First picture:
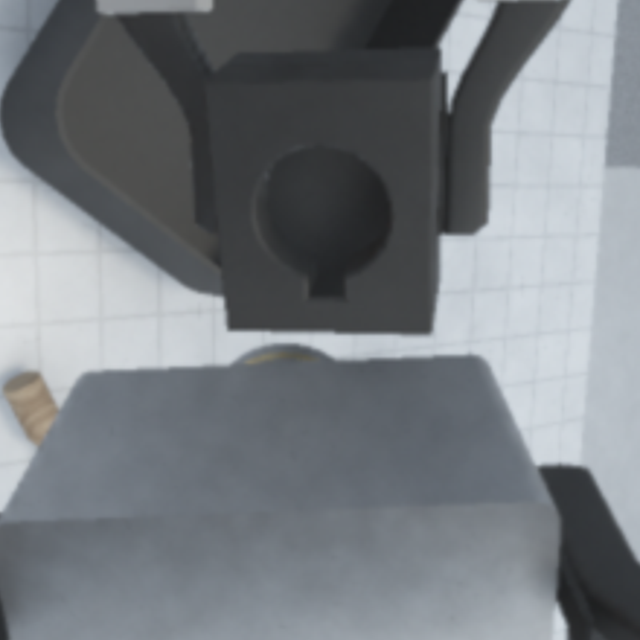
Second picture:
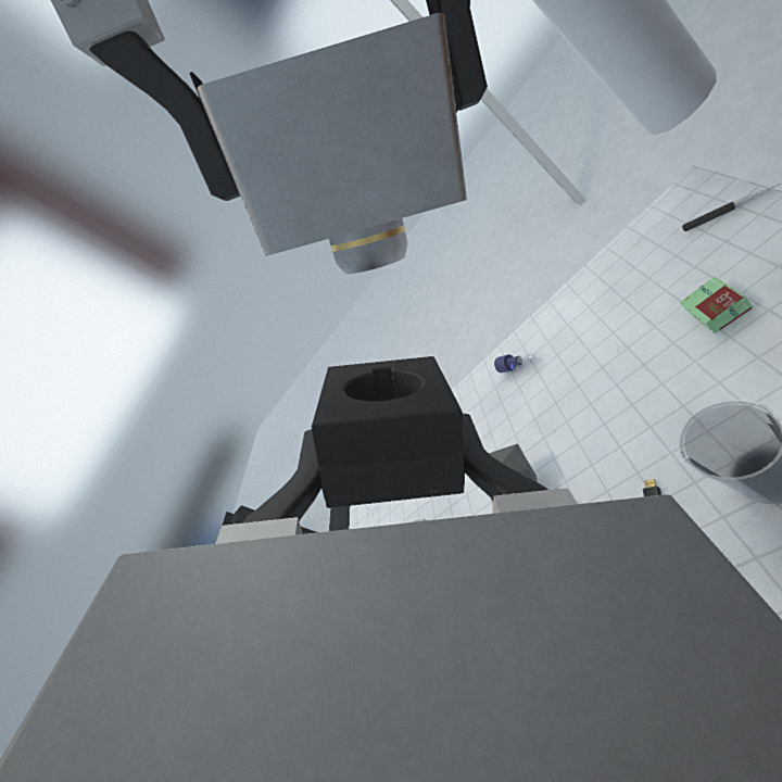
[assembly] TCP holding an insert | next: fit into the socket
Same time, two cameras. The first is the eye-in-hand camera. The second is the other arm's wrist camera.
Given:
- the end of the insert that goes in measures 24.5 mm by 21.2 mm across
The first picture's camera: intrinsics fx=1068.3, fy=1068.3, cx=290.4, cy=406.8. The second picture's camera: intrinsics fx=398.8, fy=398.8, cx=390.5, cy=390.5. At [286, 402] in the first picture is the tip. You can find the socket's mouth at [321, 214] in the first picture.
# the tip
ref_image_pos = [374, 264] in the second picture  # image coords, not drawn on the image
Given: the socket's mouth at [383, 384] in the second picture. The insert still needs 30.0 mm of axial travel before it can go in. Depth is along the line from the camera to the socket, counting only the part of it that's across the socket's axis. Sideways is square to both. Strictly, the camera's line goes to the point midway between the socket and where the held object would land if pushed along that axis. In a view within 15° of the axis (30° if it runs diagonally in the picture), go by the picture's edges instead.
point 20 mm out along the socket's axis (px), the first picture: [299, 260]
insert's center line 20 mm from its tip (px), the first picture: [283, 474]
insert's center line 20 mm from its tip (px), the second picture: [354, 189]
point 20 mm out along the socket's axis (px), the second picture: [375, 311]
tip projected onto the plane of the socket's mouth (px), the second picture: [384, 363]
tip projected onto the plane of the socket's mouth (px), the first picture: [319, 316]

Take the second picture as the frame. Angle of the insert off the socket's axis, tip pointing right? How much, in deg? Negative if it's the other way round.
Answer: 9

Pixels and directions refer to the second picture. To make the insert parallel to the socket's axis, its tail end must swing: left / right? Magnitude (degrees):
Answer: 9° right

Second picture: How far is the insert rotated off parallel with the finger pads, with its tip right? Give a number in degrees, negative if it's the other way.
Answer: -4

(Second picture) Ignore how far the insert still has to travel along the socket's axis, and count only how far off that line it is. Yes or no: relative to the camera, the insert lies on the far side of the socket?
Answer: Yes

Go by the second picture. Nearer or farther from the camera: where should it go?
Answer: nearer

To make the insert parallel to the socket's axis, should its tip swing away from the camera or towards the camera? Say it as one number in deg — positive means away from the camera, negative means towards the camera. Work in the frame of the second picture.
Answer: -2
